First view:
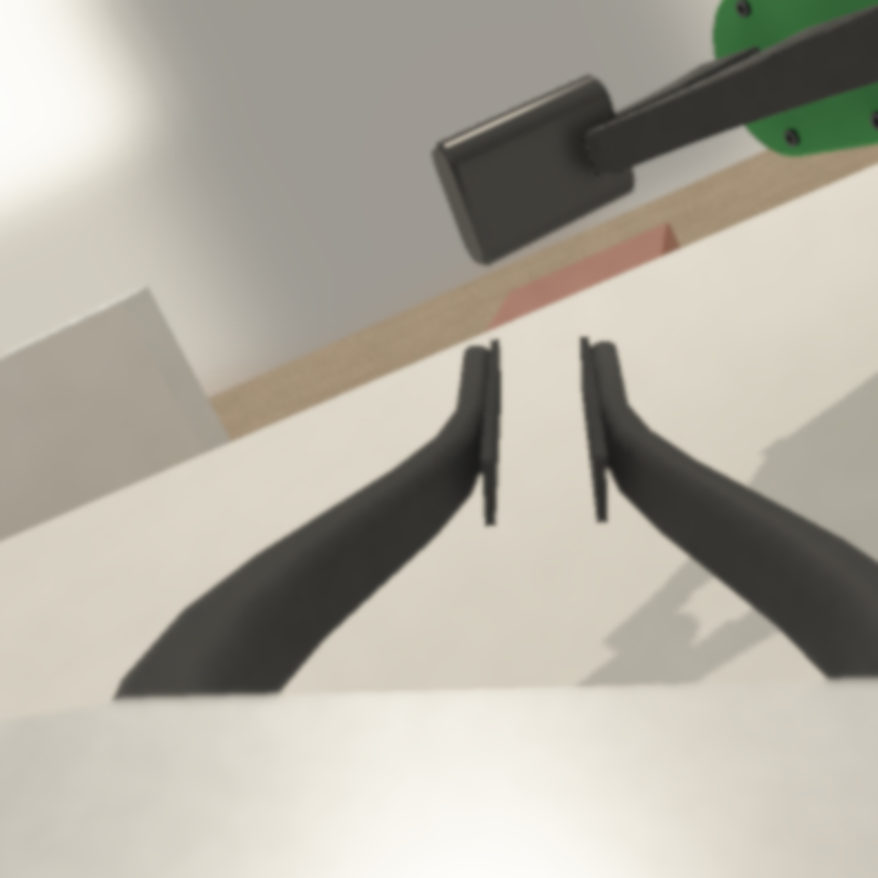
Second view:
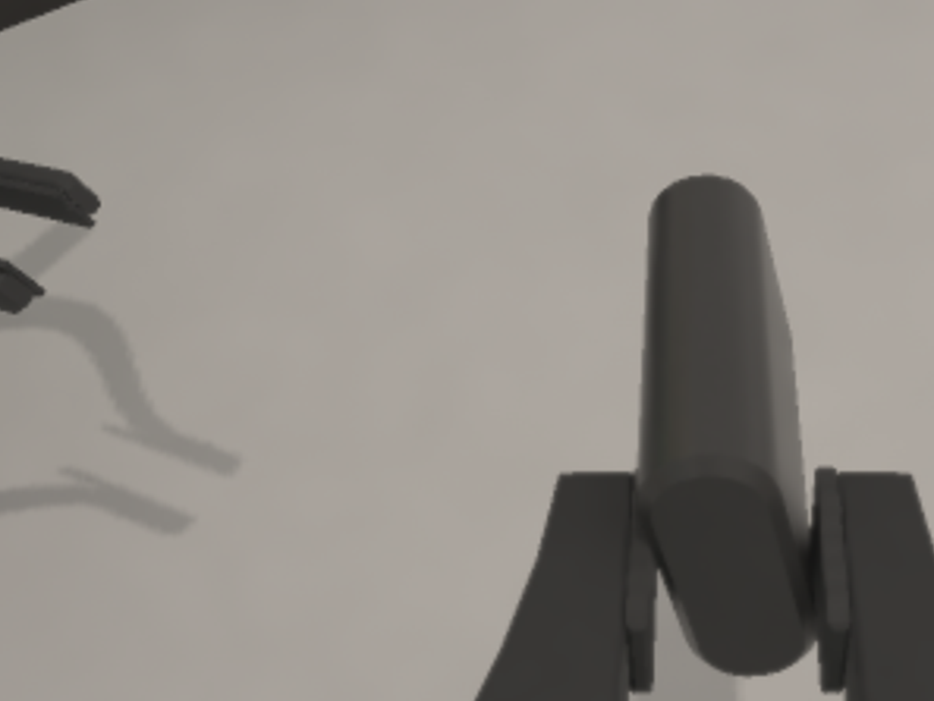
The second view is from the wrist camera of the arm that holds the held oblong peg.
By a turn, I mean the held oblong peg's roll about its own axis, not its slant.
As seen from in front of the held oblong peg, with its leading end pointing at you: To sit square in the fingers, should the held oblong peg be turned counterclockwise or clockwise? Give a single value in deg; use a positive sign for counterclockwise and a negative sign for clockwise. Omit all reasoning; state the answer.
12

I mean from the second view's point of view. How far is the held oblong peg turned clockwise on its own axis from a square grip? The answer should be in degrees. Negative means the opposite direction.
-12

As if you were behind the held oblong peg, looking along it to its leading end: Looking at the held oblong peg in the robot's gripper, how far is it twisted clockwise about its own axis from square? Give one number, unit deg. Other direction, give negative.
-12

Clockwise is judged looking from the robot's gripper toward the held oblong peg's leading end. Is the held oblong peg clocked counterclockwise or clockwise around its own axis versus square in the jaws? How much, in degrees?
Counterclockwise, 12 deg
